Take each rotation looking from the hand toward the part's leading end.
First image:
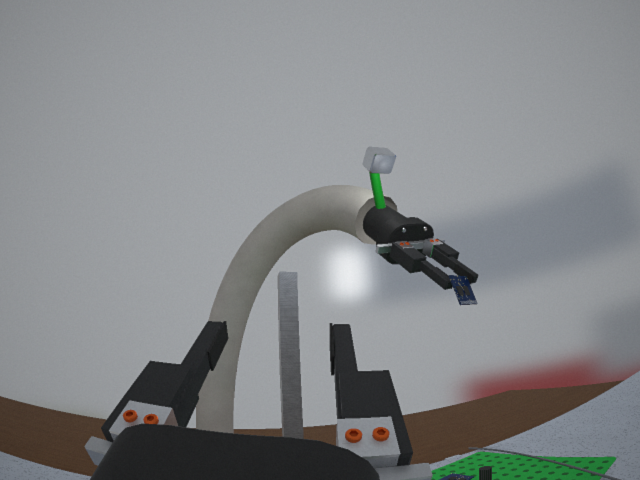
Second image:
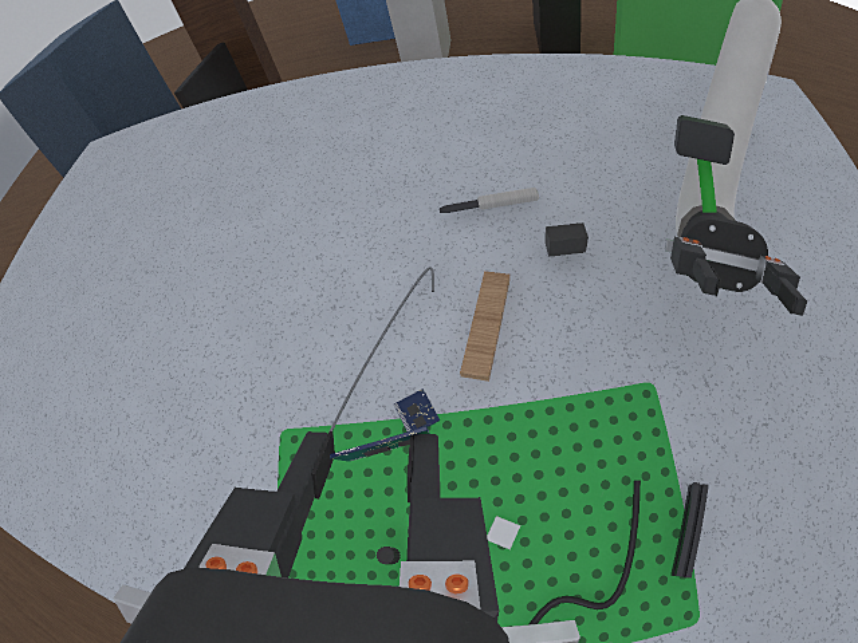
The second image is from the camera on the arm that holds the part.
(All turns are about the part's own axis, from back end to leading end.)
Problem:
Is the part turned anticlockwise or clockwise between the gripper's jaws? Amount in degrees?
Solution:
17° anticlockwise

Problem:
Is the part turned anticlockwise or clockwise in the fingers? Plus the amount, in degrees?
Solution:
17° anticlockwise
